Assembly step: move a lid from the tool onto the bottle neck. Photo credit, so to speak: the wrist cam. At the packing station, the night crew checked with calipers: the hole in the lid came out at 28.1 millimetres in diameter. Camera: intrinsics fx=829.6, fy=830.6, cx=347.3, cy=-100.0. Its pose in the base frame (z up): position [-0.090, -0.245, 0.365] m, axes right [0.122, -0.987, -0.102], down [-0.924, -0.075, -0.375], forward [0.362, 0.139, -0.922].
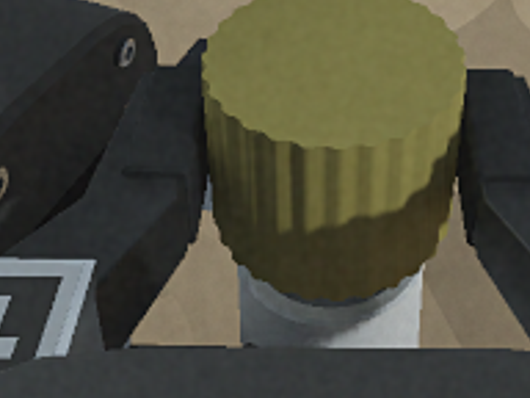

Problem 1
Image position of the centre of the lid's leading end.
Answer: [332, 196]

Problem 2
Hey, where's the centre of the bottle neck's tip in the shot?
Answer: [330, 244]

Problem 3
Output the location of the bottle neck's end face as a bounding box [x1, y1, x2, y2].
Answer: [241, 182, 419, 319]

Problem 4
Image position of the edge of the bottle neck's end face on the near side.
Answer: [329, 319]

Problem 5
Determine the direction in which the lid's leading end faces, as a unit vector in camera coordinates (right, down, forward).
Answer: [-0.02, 0.89, 0.46]

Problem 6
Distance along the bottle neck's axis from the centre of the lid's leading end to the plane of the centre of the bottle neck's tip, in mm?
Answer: 10.4 mm

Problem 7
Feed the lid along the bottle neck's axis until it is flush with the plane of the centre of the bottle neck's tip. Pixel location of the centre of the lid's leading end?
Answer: [331, 255]

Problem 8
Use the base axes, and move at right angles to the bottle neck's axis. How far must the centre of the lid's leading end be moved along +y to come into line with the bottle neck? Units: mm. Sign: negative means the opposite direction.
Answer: 0.5

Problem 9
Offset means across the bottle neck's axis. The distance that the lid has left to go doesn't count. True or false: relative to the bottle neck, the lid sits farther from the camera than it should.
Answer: False

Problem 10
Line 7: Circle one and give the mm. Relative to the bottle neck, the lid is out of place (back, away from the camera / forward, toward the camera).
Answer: Forward, toward the camera, 2.0 mm

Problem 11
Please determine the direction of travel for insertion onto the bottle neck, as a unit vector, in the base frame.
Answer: [-0.72, 0.00, -0.69]

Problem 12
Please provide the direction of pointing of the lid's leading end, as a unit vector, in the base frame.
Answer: [-0.66, 0.02, -0.75]

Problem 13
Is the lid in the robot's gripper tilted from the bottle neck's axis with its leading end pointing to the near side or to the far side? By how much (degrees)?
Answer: 5.3° to the far side

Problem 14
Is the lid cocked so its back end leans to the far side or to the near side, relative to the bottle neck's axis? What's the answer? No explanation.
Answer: near side
